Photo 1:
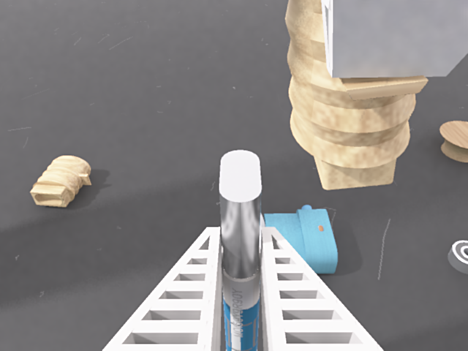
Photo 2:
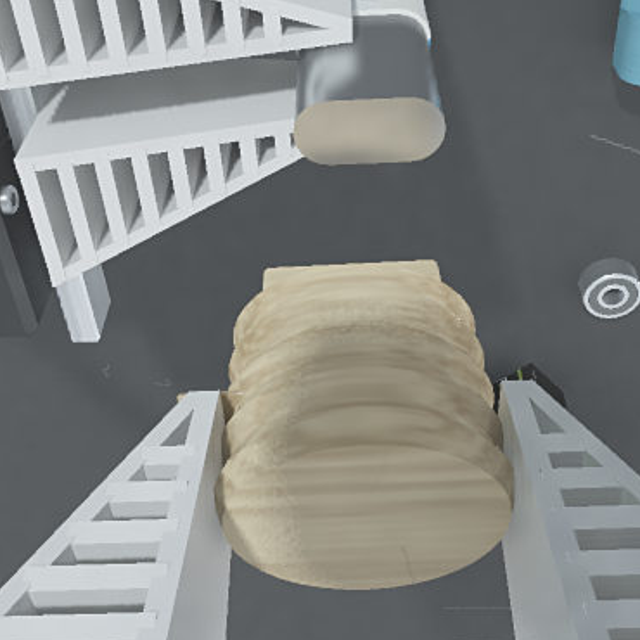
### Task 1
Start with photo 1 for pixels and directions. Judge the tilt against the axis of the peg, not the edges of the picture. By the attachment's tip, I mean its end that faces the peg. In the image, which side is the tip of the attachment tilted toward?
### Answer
Right
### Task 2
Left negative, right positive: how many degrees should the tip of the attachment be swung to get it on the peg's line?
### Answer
-6.7°
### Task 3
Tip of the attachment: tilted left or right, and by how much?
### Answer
Right by 6.7°
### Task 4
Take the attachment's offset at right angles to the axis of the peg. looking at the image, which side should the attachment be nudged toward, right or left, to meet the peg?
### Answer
left
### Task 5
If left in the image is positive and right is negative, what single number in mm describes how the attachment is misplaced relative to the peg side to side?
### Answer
-25.8 mm
